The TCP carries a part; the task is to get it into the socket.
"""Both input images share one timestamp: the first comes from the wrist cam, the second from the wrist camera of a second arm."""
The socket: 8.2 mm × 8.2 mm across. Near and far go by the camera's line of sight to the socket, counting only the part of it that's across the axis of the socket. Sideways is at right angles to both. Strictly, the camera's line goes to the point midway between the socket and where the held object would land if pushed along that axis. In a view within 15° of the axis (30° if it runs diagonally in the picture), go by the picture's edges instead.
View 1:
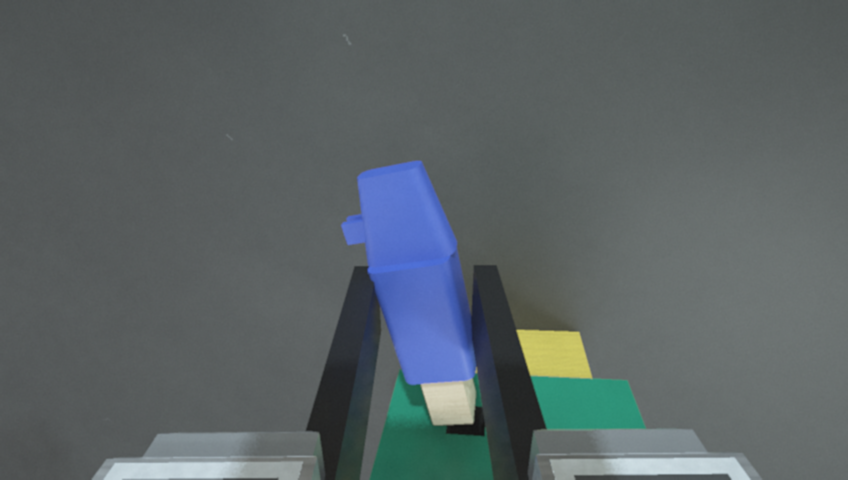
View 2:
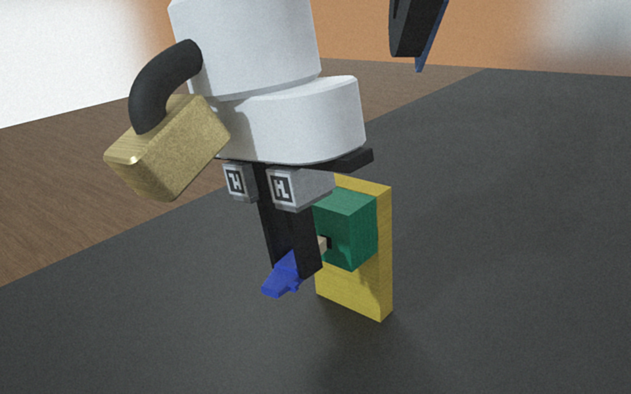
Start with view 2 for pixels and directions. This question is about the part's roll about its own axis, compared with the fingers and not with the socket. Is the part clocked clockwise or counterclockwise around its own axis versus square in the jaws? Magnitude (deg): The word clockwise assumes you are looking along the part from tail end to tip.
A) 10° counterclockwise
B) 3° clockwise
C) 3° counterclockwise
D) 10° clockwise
D
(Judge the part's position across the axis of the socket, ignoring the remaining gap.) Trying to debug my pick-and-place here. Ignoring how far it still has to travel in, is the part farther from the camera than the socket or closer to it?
Closer
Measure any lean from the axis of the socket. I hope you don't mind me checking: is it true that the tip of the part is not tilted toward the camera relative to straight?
Yes
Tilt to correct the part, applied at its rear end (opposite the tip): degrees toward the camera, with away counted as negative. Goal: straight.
-8°
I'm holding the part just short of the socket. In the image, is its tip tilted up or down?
Up
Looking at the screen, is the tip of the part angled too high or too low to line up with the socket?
Too high
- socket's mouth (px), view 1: (466, 419)
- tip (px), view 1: (455, 409)
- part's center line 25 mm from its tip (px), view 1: (427, 306)
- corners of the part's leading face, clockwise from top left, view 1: (439, 396), (476, 394), (473, 424), (433, 425)
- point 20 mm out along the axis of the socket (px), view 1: (464, 345)
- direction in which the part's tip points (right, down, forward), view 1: [0.23, 0.89, 0.40]
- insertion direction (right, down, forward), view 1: [0.05, 0.90, 0.43]
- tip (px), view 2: (320, 242)
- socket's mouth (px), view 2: (326, 241)
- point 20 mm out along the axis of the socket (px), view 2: (303, 257)
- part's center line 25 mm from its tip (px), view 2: (297, 264)
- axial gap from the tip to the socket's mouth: 7.0 mm
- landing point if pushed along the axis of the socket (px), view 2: (328, 236)
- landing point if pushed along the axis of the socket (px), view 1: (456, 434)
